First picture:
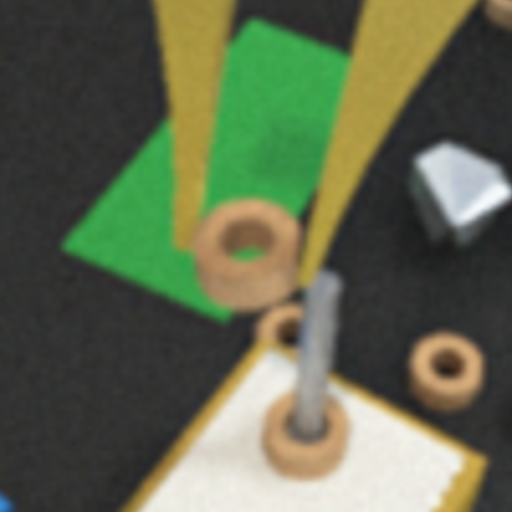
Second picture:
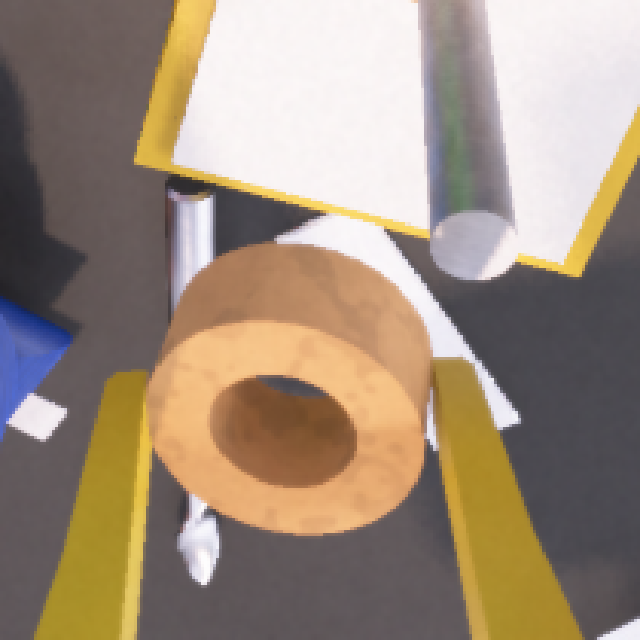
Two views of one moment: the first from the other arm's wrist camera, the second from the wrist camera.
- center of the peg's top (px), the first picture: (322, 284)
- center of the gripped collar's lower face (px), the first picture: (249, 270)
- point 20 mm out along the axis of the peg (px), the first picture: (330, 208)
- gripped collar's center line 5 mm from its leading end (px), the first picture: (247, 250)
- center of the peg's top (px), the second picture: (474, 246)
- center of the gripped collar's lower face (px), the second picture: (301, 344)
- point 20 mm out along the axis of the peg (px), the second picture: (497, 485)
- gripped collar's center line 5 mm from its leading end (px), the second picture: (289, 399)
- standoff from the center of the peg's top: 5.0 mm
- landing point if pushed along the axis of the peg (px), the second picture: (305, 292)
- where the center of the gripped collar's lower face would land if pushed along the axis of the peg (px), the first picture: (249, 288)
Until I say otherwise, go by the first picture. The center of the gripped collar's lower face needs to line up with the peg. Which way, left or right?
right
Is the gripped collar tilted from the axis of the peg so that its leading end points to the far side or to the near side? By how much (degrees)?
3° to the near side
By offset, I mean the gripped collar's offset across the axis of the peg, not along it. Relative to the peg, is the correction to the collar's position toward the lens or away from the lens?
Away from the lens
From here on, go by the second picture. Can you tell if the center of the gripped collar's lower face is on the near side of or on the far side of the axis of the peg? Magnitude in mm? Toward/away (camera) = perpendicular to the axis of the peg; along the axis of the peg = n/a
4.3 mm to the far side
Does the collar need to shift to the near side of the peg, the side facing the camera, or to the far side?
near
